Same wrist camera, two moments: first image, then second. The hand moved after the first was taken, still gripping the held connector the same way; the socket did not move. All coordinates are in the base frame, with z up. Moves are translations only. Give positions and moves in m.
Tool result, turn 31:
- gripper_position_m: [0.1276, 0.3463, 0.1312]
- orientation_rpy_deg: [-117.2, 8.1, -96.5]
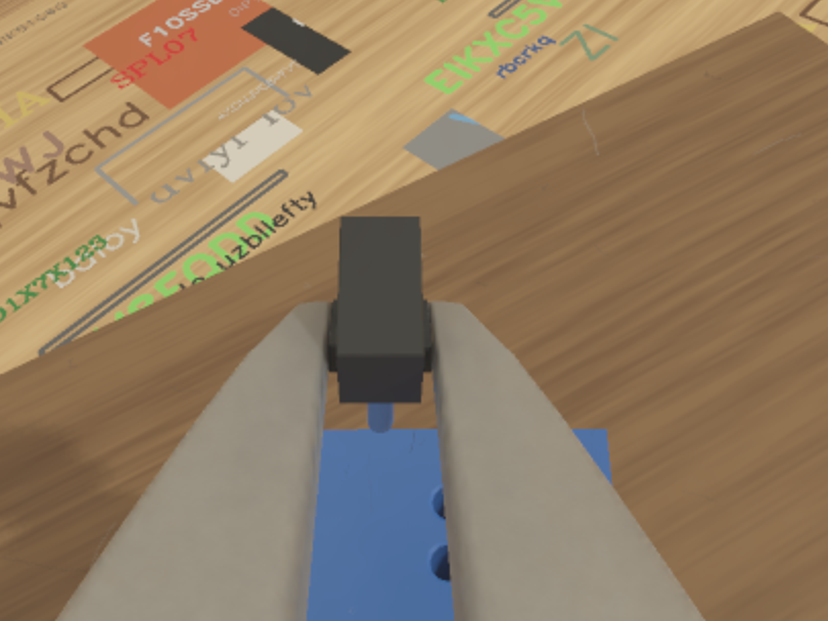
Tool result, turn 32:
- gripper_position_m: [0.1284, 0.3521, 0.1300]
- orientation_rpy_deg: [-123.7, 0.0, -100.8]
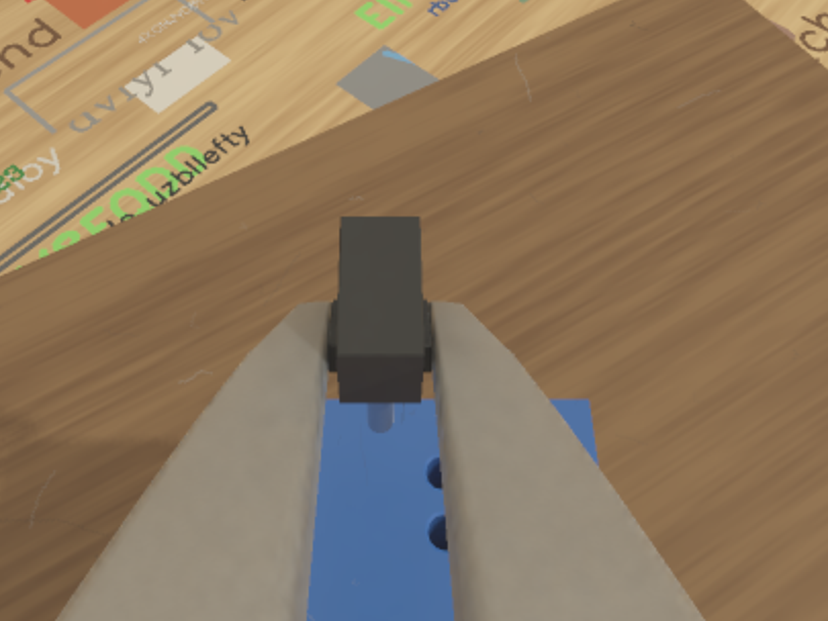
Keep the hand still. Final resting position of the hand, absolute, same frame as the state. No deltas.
[0.1284, 0.3521, 0.1300]
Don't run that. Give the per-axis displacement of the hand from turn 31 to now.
[0.0008, 0.0058, -0.0012]
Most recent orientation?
[-123.7, 0.0, -100.8]
